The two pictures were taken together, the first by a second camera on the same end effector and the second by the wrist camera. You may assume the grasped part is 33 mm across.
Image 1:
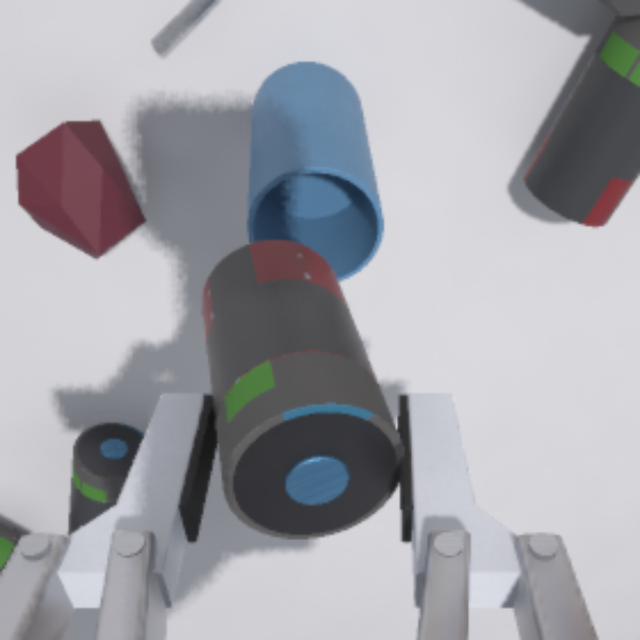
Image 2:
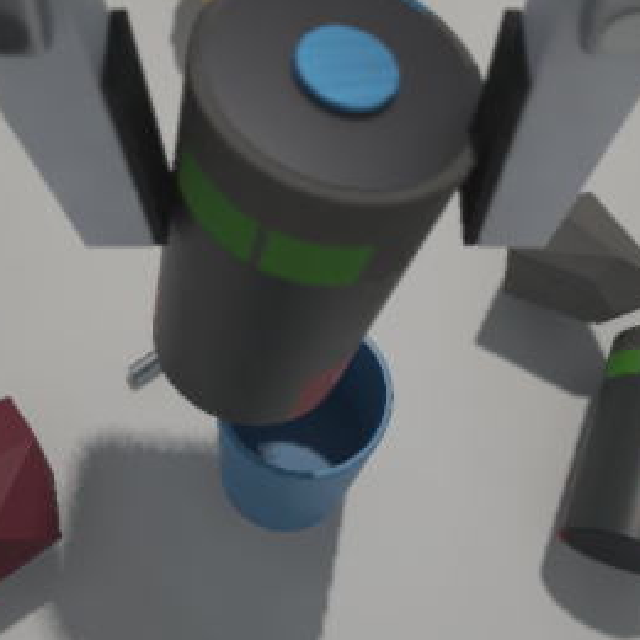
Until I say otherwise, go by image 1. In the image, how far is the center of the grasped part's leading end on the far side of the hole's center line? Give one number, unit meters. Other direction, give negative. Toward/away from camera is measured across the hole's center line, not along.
0.0007

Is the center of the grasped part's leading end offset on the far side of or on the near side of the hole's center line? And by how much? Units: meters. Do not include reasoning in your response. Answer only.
0.0007 m to the far side

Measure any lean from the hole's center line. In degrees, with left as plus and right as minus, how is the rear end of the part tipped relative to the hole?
-8°

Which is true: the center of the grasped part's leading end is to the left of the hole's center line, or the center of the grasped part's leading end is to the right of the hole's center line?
Left

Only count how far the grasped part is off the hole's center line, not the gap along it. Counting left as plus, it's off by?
11.7 mm

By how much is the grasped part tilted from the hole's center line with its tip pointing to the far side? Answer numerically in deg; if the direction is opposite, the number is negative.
6
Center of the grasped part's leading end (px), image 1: (272, 301)
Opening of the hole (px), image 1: (316, 230)
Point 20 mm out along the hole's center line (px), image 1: (319, 274)
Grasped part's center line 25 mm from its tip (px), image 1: (287, 362)
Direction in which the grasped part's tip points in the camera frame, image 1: [-0.23, -0.61, 0.76]
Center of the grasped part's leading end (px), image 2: (250, 334)
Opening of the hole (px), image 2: (305, 390)
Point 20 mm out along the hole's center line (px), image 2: (314, 356)
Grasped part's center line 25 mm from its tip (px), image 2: (279, 256)
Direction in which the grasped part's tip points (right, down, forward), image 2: [-0.23, 0.43, 0.87]
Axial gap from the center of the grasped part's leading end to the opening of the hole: 0.0300 m
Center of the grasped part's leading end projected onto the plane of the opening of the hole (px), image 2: (247, 389)
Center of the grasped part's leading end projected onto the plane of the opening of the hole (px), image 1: (272, 233)

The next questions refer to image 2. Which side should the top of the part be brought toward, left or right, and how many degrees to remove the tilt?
Left, 7°
